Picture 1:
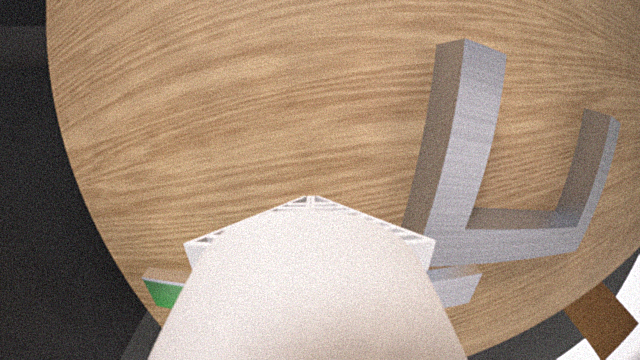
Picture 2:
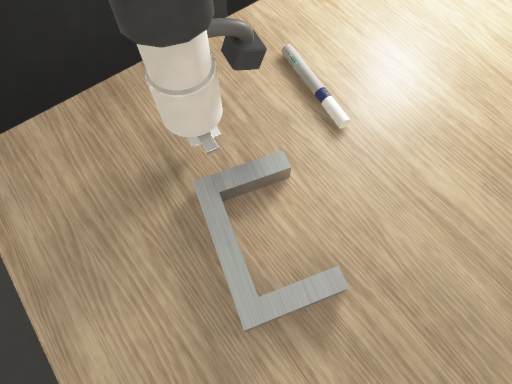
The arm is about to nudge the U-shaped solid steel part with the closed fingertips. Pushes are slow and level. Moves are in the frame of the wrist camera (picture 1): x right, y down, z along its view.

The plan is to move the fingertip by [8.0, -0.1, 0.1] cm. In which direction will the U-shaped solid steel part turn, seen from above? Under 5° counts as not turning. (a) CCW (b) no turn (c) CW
b

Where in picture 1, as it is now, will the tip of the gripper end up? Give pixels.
[466, 203]

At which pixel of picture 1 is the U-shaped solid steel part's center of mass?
[531, 196]

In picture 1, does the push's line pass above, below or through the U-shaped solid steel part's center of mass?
Through it

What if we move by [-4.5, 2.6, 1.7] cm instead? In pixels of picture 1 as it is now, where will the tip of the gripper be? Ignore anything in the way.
[233, 249]
